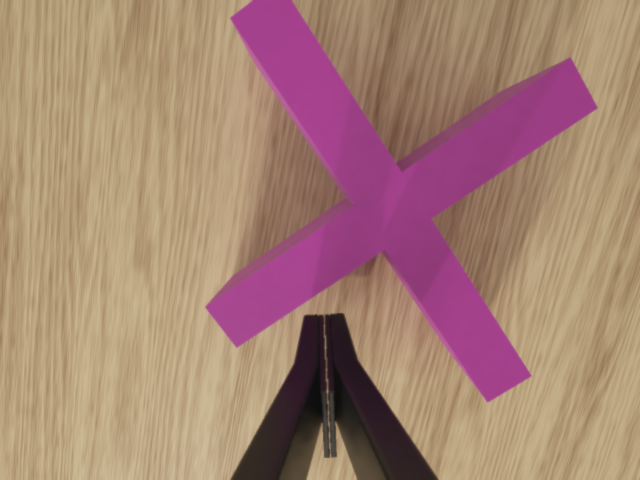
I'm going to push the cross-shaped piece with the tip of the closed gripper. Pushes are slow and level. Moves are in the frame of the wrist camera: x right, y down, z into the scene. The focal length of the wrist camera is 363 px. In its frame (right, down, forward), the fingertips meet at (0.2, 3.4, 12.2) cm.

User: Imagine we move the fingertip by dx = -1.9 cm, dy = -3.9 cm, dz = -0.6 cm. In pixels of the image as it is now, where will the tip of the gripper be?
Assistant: (264, 226)

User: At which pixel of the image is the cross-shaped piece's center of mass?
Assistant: (381, 206)

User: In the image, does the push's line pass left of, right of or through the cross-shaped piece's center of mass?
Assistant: Left of it

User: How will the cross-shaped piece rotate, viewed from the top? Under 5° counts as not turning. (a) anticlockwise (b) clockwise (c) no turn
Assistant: b
